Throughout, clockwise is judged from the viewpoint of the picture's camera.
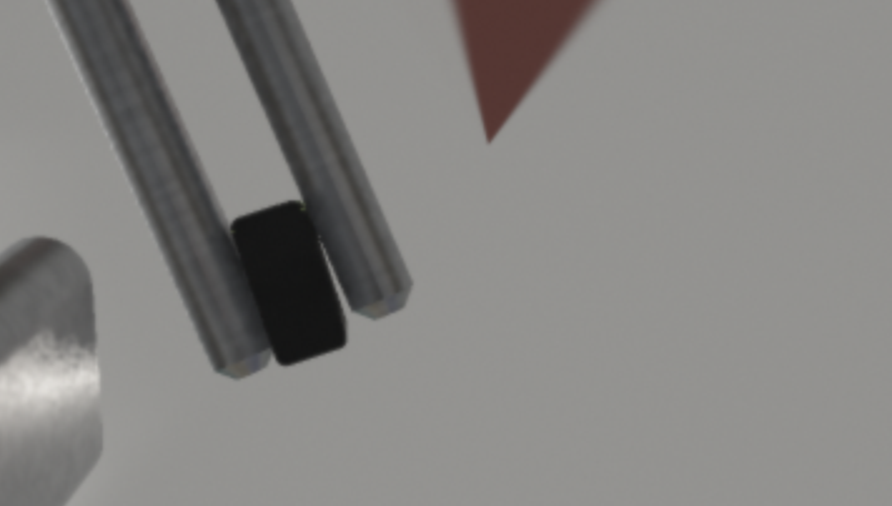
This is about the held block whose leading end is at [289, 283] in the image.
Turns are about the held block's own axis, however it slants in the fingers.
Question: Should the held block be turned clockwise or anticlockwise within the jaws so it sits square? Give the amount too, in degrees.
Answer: Anticlockwise, 5°
